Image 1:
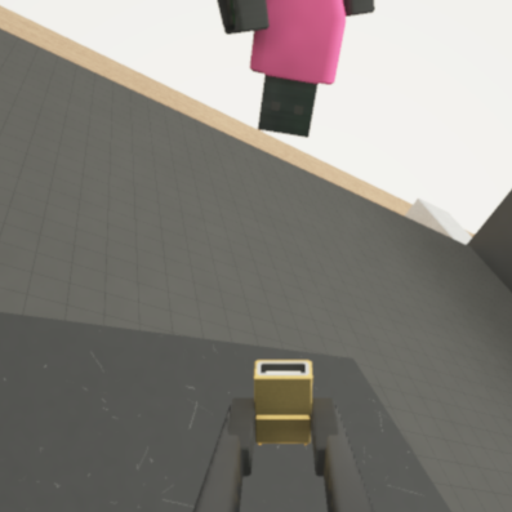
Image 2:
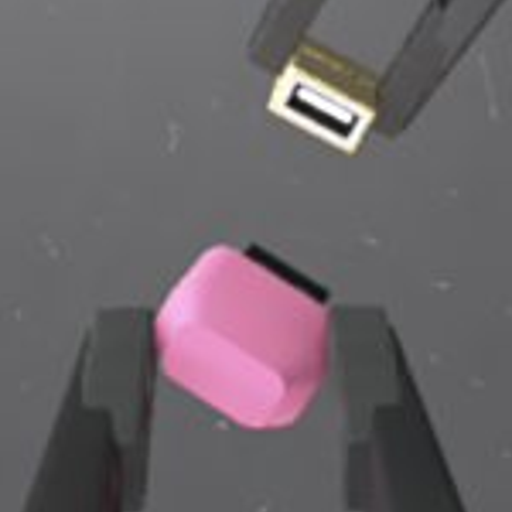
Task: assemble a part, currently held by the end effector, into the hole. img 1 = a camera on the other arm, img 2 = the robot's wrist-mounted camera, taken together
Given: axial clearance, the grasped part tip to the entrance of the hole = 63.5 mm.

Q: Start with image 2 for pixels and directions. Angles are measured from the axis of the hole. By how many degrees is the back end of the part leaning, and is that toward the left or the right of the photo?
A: 8°, toward the left.
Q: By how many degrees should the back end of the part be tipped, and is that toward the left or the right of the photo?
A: 8°, toward the right.
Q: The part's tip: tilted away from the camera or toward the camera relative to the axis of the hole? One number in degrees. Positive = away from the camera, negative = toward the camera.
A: +3
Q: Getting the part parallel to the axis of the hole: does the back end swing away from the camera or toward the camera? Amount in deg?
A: Away, 3°
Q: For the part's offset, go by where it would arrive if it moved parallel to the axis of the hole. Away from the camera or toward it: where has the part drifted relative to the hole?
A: Away from it
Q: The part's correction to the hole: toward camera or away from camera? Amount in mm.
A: Toward camera, 3 mm.
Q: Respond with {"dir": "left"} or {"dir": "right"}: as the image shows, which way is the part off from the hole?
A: {"dir": "left"}
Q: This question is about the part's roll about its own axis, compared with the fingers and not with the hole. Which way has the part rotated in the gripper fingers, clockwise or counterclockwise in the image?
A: Clockwise
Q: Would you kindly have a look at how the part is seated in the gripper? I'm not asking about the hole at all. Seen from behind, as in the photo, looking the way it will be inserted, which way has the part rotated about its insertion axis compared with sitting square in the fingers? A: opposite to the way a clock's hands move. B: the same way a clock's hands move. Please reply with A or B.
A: B
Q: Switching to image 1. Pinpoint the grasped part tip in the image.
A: [283, 132]
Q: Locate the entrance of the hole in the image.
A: [283, 368]
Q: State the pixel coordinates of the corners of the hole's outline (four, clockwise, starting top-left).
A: [260, 363], [305, 363], [305, 373], [260, 373]
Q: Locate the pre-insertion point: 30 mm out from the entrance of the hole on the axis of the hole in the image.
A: [283, 270]
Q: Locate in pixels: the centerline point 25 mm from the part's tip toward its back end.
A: [301, 11]
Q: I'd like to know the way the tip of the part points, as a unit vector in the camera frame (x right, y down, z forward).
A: [-0.16, 0.87, 0.46]
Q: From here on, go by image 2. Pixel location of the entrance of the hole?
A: [322, 111]
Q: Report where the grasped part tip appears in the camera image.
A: [283, 279]
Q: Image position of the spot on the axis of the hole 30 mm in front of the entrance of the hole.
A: [311, 170]
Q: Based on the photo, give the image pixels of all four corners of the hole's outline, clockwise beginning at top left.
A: [296, 80], [362, 116], [347, 141], [282, 105]
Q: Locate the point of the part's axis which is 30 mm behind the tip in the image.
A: [223, 371]
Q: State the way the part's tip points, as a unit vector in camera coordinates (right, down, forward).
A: [0.25, -0.22, 0.95]
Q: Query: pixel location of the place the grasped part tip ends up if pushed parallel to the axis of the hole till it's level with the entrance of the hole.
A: [313, 126]
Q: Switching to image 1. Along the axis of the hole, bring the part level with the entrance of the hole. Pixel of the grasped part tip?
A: [282, 362]
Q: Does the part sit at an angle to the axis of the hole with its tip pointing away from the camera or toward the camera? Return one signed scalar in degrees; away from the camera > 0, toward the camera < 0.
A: 0
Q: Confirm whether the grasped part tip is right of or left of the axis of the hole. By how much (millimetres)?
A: 0 mm
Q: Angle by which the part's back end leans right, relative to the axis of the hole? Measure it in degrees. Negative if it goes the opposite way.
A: +9
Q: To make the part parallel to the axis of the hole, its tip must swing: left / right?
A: Right
